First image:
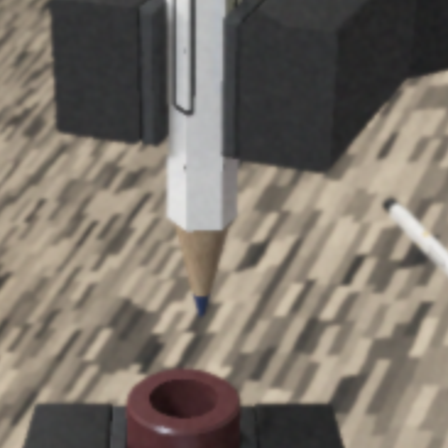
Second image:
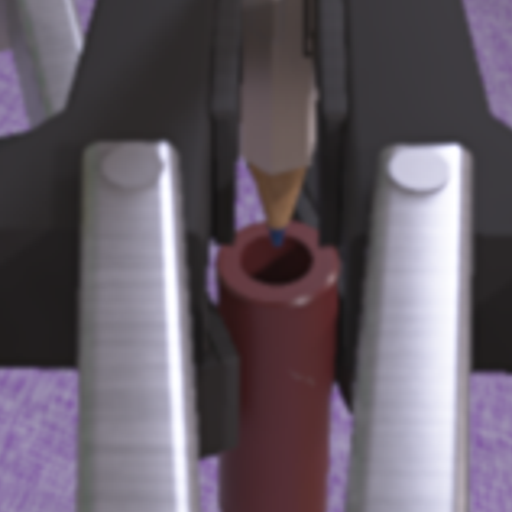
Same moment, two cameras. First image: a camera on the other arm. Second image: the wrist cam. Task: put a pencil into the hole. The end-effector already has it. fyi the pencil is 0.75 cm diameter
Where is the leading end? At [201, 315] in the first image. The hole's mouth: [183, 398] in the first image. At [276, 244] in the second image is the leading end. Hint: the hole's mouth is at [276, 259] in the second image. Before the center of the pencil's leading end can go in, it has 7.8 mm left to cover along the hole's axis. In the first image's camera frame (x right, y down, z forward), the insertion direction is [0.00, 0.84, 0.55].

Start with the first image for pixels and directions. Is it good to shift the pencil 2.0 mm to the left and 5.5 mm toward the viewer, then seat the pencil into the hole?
Yes. It's already straight, so go ahead.
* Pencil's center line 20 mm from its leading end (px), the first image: [203, 153]
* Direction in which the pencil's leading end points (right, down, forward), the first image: [0.00, 0.84, 0.55]
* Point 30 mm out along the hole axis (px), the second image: [279, 32]
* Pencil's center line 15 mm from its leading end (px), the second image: [278, 129]
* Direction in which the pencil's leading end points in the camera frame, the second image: [-0.02, 0.83, 0.56]
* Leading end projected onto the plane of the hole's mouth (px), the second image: [275, 299]
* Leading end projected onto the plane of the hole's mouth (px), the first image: [200, 371]
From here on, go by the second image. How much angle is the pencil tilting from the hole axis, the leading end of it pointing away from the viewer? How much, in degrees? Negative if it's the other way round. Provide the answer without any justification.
0
